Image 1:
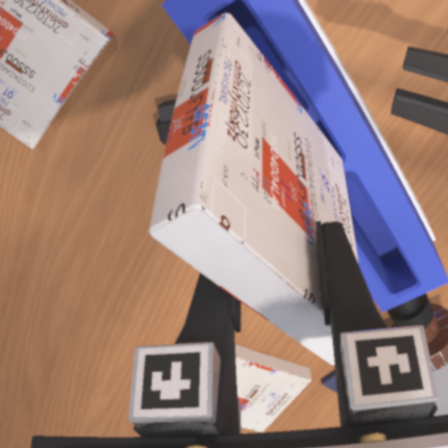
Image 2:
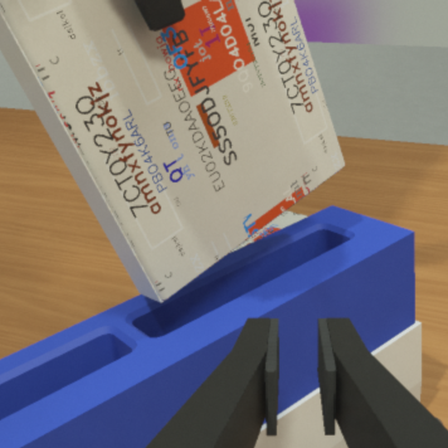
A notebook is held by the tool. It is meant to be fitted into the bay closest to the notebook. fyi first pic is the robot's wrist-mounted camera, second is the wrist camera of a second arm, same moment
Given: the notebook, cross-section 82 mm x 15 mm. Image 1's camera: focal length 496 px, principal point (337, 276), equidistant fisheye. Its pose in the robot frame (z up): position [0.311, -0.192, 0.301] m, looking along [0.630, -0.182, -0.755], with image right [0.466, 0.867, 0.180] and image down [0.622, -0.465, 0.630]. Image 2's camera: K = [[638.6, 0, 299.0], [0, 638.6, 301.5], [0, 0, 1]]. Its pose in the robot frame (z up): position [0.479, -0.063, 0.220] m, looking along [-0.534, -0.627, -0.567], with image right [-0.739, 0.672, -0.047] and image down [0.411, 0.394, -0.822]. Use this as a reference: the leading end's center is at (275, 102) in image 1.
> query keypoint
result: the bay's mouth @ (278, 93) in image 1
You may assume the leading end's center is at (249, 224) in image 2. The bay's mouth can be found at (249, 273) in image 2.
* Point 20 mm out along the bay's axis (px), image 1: (279, 112)
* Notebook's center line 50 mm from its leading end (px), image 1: (277, 197)
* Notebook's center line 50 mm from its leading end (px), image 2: (185, 74)
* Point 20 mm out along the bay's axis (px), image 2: (240, 218)
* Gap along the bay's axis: 17 mm
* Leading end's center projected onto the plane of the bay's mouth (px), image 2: (256, 269)
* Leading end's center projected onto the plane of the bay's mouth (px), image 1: (275, 87)

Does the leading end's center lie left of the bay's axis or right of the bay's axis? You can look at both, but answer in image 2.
Right

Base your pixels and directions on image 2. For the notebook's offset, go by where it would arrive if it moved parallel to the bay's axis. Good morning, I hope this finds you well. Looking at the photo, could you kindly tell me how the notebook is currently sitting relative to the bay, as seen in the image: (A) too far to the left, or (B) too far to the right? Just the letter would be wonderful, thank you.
B

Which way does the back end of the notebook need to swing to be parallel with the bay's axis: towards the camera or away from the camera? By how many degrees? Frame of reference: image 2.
Away, 1 degree

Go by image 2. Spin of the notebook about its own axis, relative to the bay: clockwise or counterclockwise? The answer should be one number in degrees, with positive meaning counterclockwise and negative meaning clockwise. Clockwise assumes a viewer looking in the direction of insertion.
+1

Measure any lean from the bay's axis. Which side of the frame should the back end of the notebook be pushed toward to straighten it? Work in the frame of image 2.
Right

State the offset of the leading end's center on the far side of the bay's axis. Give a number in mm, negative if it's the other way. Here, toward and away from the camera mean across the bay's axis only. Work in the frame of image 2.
+1

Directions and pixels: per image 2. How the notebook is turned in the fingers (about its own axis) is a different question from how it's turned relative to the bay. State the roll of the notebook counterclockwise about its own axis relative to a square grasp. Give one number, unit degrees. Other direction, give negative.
+29

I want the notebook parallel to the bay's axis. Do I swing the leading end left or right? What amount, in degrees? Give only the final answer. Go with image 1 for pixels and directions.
0 degrees

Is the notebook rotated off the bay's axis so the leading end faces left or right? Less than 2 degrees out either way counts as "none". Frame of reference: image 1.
none
